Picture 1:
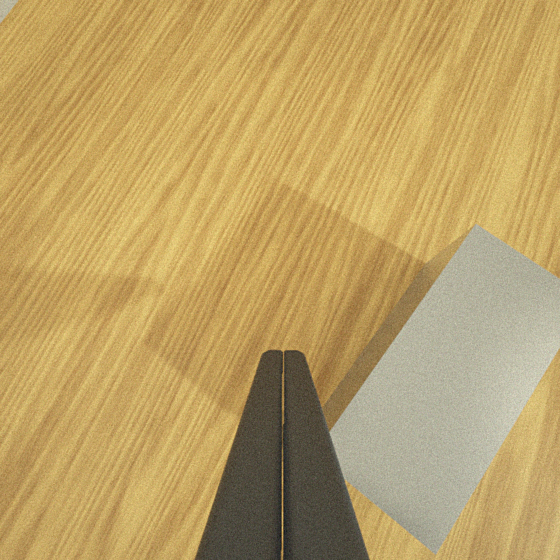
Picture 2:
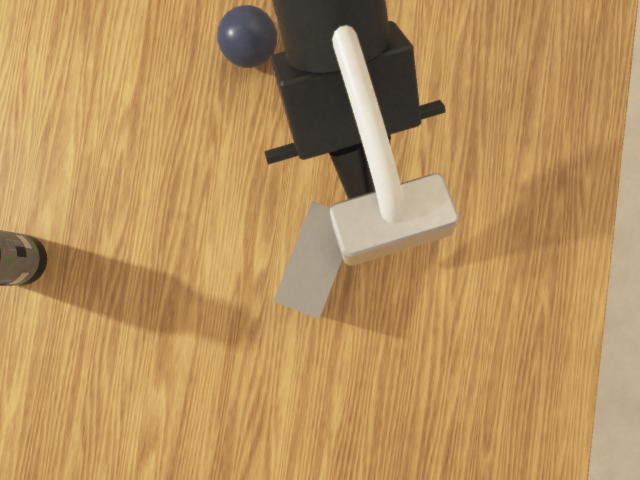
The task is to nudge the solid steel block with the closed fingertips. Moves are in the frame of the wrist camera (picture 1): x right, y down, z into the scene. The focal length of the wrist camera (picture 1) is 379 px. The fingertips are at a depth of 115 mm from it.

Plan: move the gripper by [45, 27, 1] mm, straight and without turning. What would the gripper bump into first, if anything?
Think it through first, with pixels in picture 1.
Path of the gripper's tip: [283, 354] to [429, 441]
Height above the table: 36 mm to 28 mm
After 10 mm, a finger hits the solid steel block at [341, 417].
Answer: The solid steel block

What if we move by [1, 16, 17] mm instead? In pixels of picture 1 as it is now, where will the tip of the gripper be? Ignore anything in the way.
[286, 389]

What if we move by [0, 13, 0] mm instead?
[283, 396]
